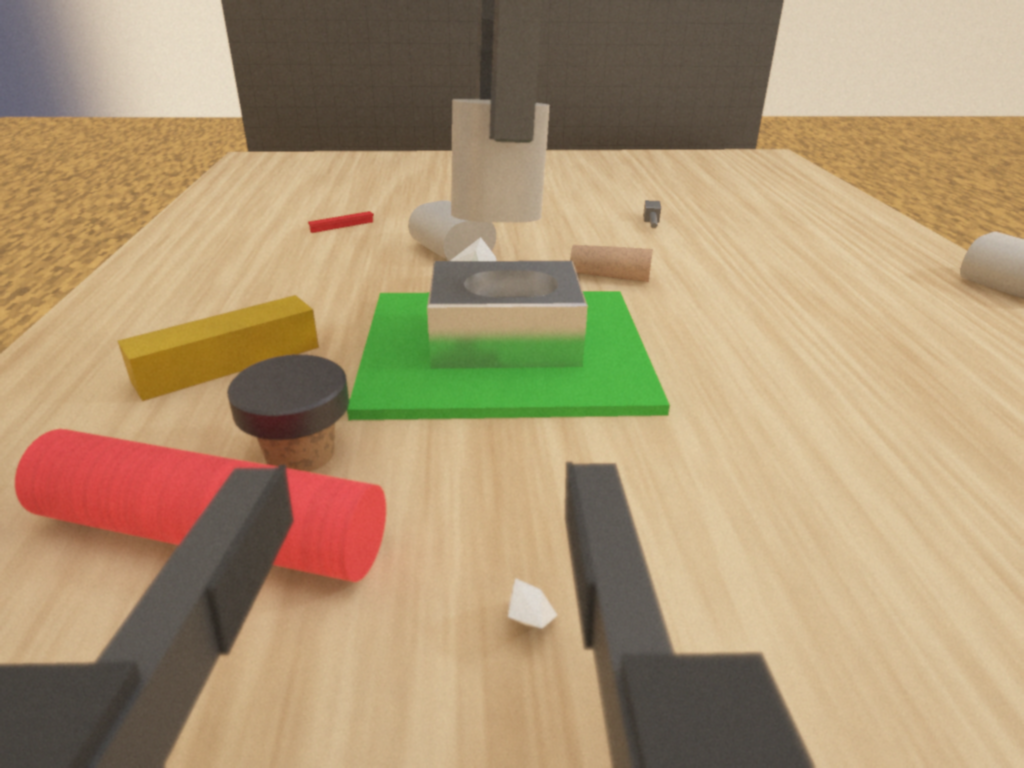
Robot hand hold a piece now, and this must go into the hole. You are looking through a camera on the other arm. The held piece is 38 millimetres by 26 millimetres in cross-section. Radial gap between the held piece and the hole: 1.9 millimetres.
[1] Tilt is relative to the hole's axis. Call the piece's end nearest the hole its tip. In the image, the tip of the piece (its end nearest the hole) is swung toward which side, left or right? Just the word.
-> left
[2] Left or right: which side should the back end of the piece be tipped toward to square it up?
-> Left
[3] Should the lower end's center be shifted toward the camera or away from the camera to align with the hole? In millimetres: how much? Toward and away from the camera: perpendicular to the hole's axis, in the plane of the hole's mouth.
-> Away, 3 mm
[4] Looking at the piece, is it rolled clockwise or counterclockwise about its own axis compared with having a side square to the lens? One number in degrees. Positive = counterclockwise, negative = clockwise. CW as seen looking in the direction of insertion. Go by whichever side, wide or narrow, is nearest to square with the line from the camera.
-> +11
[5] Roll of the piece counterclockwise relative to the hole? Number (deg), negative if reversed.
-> +8
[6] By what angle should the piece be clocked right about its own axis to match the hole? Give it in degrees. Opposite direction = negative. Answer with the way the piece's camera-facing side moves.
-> -8
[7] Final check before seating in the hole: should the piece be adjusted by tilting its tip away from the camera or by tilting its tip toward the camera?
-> It should be adjusted by tilting its tip 7° away from the camera.
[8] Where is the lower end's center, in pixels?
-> (496, 215)
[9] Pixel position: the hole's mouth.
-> (511, 283)
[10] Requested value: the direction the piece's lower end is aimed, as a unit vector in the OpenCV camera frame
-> [-0.05, 0.91, 0.42]
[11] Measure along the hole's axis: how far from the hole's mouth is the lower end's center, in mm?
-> 32 mm
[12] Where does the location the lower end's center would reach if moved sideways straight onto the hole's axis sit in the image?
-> (512, 213)
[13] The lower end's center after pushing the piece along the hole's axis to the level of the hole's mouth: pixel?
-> (496, 286)
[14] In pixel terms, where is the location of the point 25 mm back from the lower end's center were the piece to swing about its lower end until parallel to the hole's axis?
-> (496, 154)
